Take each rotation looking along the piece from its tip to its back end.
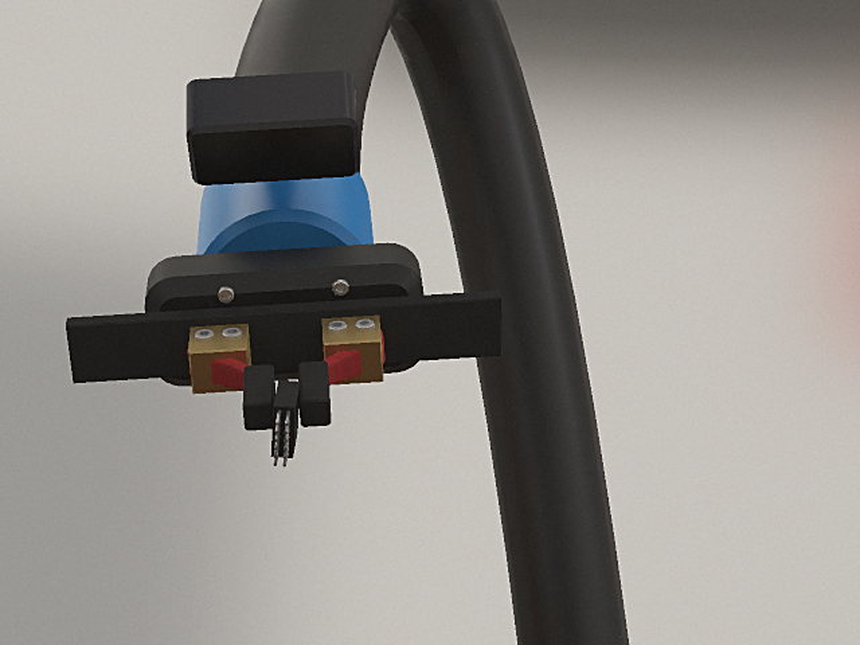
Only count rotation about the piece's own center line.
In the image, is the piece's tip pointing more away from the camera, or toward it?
Toward
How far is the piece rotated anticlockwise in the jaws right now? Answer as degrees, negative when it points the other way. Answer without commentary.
-6
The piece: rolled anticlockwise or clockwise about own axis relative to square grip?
Clockwise
